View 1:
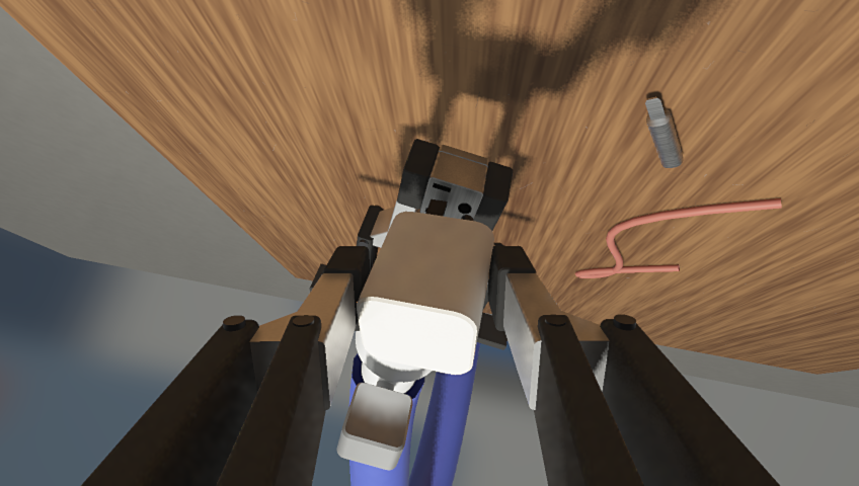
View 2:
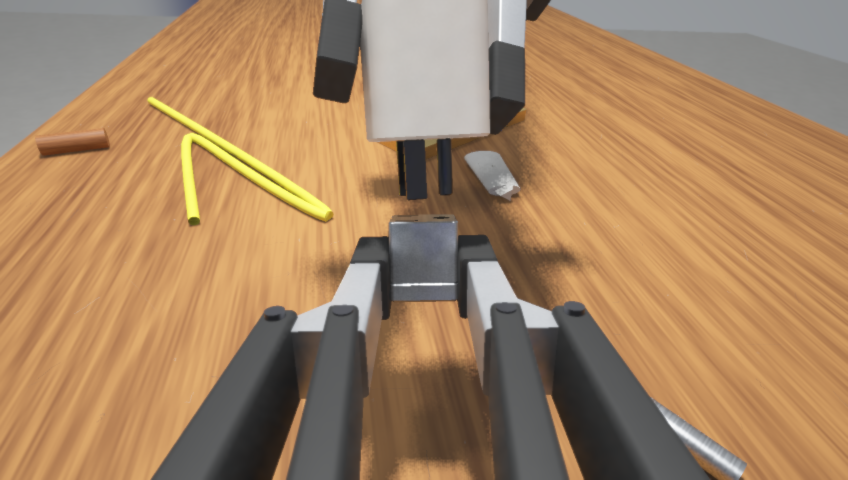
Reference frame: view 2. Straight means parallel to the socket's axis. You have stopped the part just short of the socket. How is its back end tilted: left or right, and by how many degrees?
Left, 2°
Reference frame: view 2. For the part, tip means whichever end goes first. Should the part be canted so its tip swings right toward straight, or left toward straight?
Left
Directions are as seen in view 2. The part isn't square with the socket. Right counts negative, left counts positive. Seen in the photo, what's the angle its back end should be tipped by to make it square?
-2°
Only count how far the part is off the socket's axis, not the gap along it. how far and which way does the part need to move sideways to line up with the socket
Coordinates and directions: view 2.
1.8 mm left
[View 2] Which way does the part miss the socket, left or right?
right
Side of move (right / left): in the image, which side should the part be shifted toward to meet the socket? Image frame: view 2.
Left
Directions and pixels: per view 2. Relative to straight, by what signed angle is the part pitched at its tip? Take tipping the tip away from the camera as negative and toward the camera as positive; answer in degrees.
-2°
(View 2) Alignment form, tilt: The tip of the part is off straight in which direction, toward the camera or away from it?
The tip is off straight by 2° away from the camera.
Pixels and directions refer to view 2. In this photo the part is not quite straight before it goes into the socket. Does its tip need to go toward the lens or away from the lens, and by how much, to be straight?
Toward the lens, 2°
